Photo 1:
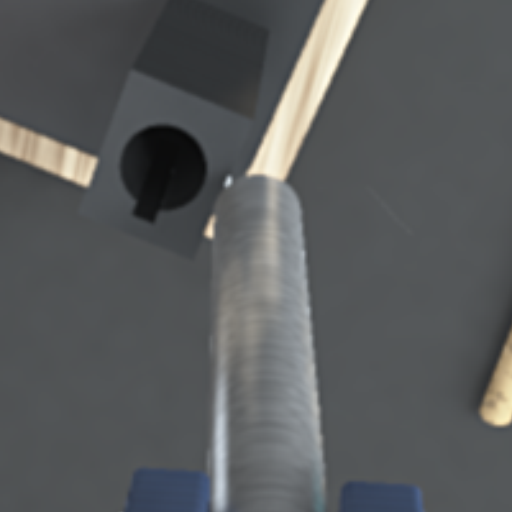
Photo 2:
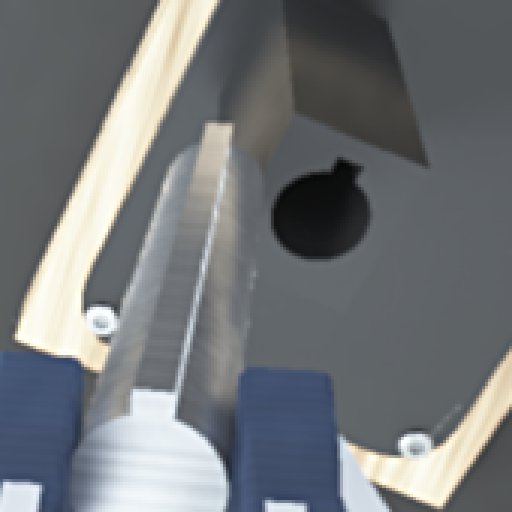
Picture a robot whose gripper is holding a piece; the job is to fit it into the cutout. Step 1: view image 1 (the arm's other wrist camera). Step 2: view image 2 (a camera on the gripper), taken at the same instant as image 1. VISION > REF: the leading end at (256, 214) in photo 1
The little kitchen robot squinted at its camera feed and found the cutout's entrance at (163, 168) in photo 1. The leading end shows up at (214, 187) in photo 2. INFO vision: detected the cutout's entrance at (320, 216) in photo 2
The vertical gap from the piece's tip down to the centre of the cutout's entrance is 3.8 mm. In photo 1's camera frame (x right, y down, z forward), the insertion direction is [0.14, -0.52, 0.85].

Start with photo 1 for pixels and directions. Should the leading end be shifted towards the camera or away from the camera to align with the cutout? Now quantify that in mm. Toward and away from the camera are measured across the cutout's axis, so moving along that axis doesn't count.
Towards, 2 mm
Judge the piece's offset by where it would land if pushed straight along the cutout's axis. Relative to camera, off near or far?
Far
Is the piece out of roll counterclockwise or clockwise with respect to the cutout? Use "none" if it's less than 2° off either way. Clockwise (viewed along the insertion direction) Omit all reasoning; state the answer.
Counterclockwise
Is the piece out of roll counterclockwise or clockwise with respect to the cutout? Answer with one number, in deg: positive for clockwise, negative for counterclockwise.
-20.7
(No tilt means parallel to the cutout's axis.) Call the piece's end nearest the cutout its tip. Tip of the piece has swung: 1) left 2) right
1
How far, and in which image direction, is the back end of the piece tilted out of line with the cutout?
5.3° to the right
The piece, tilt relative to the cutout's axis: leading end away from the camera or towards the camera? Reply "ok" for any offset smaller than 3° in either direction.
Towards
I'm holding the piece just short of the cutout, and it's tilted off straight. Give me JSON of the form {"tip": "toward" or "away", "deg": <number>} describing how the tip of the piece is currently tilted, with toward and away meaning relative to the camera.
{"tip": "toward", "deg": 6.6}
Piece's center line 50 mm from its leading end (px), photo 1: (263, 423)
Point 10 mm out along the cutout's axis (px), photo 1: (155, 190)
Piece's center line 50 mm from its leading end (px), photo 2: (181, 334)
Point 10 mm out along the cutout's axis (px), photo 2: (325, 251)
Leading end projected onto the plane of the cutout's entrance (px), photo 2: (214, 175)
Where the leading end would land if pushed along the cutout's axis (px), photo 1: (257, 205)
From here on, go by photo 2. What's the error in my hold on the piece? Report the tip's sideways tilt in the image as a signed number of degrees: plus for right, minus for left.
2.7°
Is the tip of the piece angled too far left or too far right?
Too far right
